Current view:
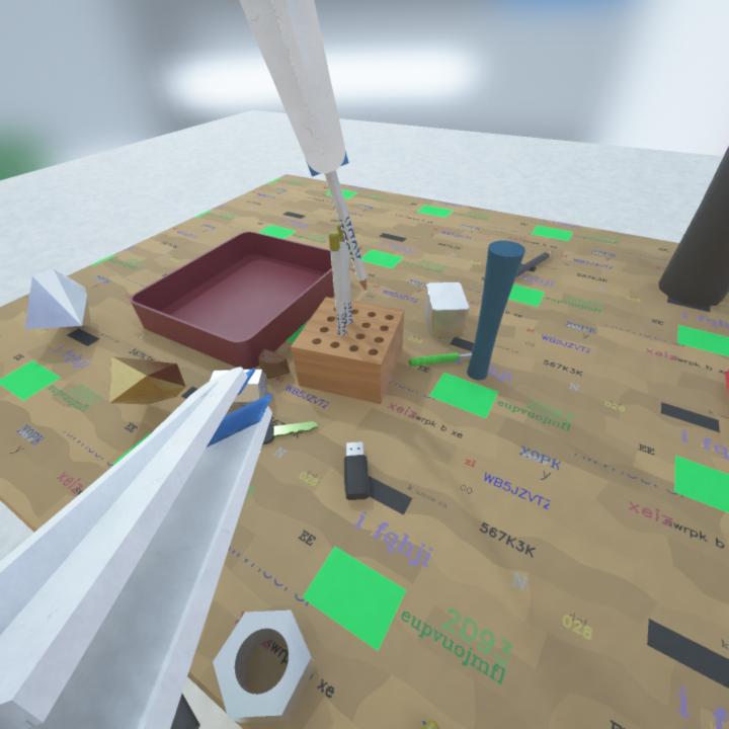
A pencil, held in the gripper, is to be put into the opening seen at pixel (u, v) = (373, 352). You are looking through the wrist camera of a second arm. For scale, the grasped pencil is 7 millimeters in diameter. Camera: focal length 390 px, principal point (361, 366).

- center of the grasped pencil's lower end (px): (366, 292)
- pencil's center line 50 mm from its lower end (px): (346, 226)
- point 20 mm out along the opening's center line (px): (372, 331)
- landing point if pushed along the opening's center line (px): (368, 348)
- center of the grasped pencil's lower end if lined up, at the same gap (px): (372, 296)
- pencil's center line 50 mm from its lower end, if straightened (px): (364, 219)
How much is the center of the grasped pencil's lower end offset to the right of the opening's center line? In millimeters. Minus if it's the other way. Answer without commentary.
-3.8
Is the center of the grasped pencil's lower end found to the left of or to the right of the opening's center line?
left
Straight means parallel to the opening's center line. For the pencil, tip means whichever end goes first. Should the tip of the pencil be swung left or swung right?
It should be swung left.
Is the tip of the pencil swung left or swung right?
It's swung right.
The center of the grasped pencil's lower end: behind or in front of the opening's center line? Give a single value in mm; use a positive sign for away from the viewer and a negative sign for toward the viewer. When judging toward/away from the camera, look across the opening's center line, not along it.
4.6
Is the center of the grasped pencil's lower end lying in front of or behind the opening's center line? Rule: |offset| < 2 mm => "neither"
behind
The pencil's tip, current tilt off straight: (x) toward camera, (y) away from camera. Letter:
y
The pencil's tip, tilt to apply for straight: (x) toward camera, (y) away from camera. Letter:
x
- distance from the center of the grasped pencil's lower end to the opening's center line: 5.9 mm
